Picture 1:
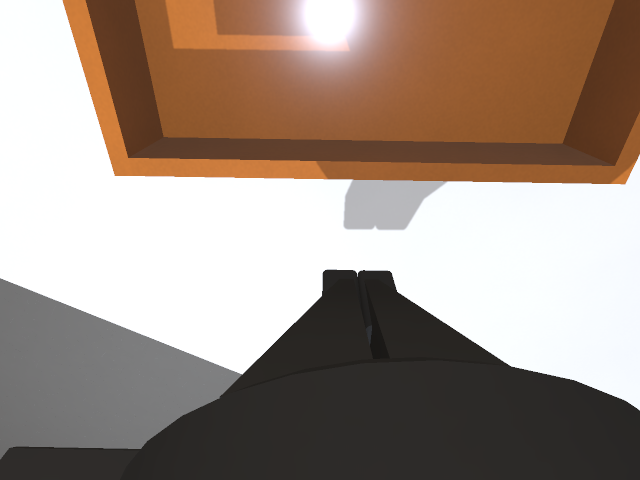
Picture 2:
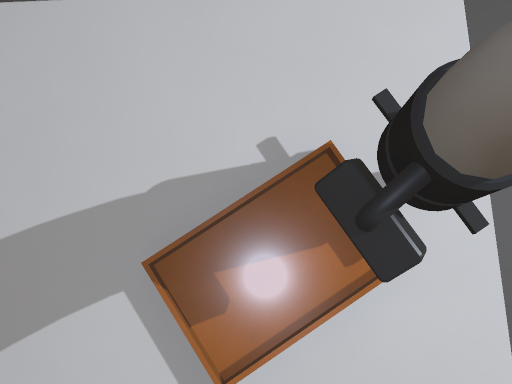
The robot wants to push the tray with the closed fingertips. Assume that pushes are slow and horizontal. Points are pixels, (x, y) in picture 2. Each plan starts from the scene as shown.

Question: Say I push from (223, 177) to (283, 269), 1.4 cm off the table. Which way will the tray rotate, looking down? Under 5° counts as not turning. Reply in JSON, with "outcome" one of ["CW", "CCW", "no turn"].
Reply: {"outcome": "no turn"}

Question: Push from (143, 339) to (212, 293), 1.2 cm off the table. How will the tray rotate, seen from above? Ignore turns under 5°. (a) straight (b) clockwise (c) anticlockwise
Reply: a

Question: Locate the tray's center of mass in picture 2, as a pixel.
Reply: (277, 261)

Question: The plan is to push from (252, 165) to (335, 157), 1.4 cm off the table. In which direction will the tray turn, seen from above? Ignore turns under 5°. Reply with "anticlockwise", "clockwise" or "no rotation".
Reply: clockwise

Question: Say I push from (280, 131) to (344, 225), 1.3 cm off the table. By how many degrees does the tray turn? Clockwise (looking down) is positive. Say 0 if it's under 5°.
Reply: 30

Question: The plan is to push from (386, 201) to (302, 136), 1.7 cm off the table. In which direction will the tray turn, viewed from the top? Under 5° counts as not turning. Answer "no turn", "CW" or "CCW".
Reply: CCW

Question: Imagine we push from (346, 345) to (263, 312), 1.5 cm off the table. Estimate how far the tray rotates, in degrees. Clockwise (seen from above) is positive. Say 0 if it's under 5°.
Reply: 21

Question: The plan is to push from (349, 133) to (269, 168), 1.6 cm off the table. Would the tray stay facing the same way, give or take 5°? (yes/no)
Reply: no

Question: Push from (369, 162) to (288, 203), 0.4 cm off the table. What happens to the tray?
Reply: It slides, and turns counterclockwise by about 10° (seen from above).

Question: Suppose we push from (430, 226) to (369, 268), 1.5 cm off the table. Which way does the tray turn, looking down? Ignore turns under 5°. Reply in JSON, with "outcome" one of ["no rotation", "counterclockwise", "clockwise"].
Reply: {"outcome": "clockwise"}
